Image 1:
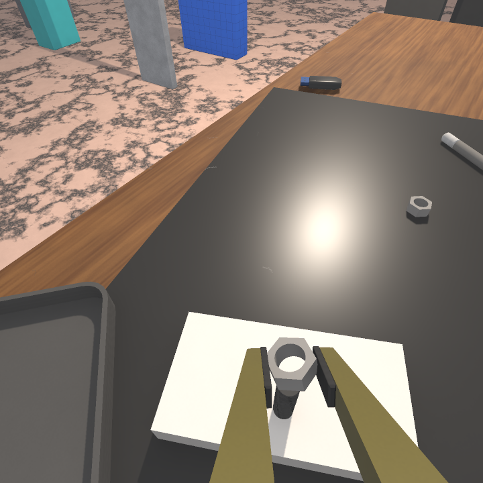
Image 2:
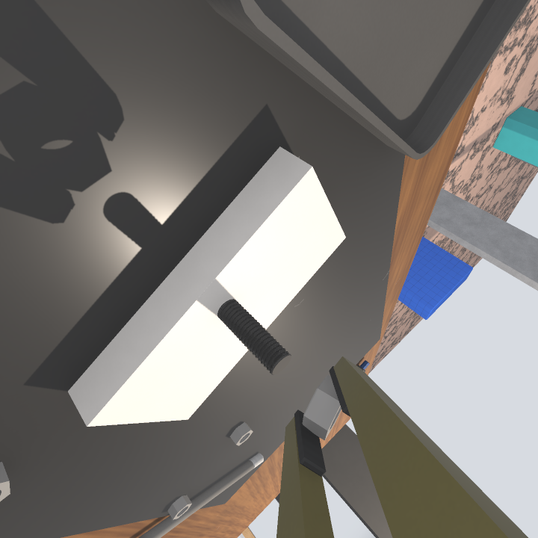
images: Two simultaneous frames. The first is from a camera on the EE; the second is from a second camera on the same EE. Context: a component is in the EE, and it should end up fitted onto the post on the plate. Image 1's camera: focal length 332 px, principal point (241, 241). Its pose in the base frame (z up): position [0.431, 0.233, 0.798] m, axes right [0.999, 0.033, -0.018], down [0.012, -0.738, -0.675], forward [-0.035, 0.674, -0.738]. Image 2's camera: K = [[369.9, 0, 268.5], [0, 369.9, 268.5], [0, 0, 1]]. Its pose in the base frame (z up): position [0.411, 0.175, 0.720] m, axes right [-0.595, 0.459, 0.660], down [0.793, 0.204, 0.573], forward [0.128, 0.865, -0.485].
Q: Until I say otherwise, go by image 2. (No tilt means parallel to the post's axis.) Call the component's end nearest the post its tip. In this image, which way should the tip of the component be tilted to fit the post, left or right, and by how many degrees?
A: Right, 15 degrees
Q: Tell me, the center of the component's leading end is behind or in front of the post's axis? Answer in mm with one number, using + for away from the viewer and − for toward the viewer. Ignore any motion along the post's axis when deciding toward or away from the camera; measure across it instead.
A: -0.2
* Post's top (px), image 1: (288, 384)
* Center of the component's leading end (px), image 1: (293, 369)
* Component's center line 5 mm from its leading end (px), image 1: (290, 360)
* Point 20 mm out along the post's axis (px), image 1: (295, 359)
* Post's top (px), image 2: (282, 365)
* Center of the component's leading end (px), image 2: (314, 399)
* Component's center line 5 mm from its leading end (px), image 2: (331, 410)
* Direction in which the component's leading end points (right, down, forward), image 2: [-0.83, -0.41, 0.38]
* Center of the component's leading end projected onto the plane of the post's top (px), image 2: (281, 365)
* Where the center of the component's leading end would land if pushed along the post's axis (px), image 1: (289, 385)
